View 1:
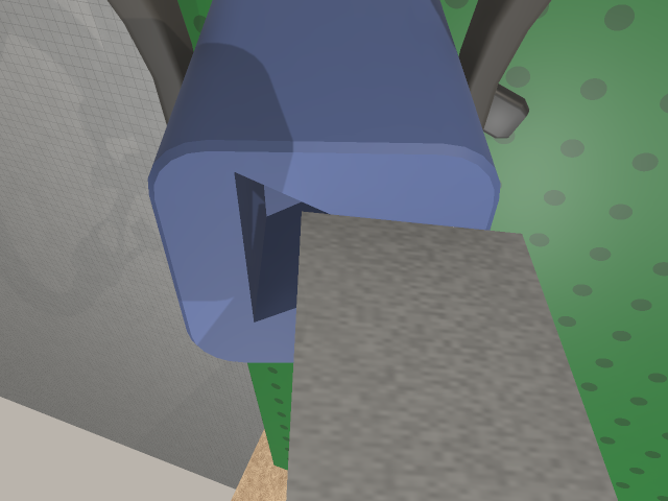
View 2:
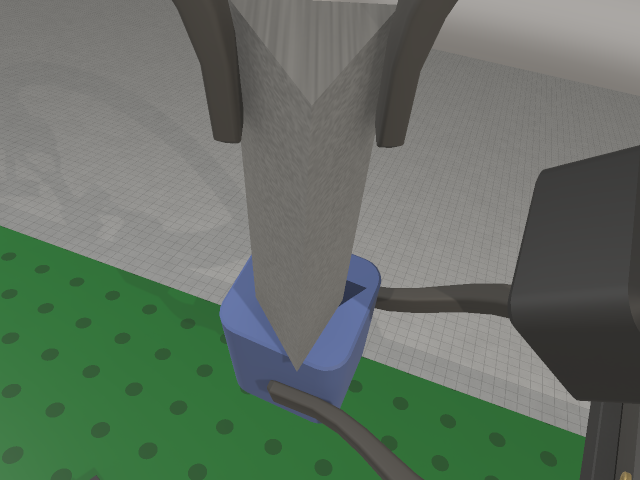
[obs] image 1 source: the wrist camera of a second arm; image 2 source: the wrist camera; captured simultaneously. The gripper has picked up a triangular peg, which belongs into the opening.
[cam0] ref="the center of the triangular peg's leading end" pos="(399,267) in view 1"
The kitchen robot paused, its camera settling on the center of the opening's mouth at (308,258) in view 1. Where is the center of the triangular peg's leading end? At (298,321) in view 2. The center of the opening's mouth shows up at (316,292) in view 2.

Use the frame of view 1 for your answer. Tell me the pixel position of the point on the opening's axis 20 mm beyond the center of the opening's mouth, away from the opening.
(302,396)
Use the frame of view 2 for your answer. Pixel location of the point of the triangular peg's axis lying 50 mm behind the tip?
(303,231)
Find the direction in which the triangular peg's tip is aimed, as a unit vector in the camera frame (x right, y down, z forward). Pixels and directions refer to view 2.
[-0.05, 0.56, 0.82]
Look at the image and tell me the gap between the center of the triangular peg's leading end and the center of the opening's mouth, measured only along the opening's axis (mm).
0.7 mm
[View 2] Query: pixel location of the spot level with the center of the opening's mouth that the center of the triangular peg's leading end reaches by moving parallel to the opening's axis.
(298,322)
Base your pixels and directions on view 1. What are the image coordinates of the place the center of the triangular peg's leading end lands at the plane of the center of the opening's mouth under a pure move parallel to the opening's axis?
(399,263)
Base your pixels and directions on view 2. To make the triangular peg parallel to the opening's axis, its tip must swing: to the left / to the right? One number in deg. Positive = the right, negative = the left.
1
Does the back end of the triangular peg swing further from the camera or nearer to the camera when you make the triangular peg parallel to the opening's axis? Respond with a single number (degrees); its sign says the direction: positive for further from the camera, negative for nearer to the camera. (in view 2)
1
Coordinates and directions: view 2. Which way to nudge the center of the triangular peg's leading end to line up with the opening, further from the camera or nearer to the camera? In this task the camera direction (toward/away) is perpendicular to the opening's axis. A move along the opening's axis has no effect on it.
further
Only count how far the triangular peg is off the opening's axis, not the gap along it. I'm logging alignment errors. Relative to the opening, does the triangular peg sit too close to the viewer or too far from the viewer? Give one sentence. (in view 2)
It sits too close to the viewer.
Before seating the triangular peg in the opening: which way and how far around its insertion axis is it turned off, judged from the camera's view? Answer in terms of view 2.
counterclockwise 23°
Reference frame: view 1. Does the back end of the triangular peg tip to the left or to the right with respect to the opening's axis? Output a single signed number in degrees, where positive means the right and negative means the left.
0
